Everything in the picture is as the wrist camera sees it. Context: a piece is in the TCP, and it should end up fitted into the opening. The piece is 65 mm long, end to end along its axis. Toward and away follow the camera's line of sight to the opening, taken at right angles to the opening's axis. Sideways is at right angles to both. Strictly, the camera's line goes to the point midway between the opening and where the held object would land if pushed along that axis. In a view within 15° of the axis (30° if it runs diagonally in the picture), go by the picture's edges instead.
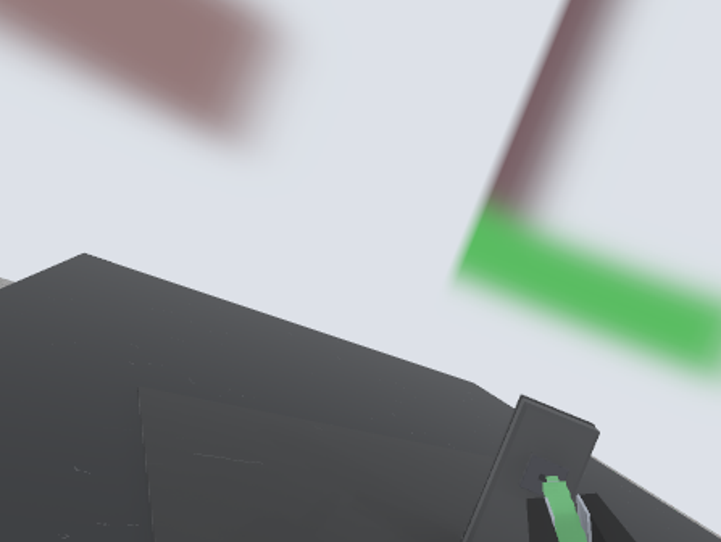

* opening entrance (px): (544, 478)
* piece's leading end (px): (551, 478)
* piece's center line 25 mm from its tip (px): (558, 500)
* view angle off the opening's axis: 17.6°
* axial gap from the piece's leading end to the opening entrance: 11.0 mm

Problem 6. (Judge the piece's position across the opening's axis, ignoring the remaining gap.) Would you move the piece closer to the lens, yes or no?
No

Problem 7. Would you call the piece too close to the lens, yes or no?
Yes

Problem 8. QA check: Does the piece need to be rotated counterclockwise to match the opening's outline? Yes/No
No

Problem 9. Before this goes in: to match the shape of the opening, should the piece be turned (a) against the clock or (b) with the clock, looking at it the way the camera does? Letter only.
b

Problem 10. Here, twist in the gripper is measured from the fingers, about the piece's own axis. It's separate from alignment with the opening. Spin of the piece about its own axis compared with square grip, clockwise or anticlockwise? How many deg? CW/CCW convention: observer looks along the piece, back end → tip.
Unclear from this view: somewhere between 12.0° clockwise and 24.0° anticlockwise. I'd look again from closer, or from another side.
